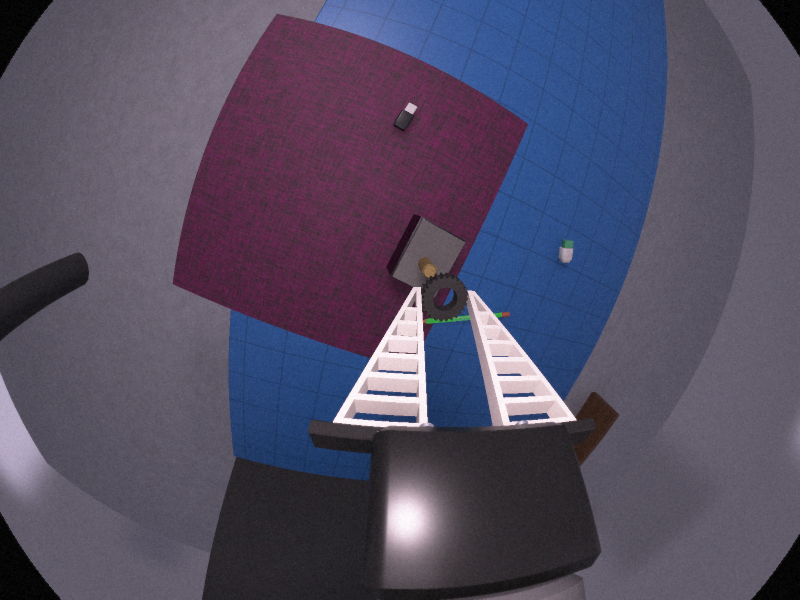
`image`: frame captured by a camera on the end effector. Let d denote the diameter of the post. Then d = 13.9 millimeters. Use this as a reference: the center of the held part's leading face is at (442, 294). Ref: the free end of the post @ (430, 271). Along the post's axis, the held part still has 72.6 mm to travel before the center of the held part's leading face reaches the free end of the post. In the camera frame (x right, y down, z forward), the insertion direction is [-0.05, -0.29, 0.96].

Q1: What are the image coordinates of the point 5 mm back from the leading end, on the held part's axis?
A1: (443, 297)
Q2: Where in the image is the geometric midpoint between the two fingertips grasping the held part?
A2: (443, 293)
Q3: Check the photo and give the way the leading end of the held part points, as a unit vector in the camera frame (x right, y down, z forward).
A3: [-0.11, -0.33, 0.94]
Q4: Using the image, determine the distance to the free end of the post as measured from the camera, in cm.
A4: 25.7 cm
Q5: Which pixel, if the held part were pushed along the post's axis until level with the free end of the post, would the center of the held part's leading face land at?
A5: (427, 271)
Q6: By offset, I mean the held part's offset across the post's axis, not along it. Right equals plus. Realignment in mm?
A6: 2 mm
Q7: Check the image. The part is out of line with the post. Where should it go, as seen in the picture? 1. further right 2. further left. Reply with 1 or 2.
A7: 1
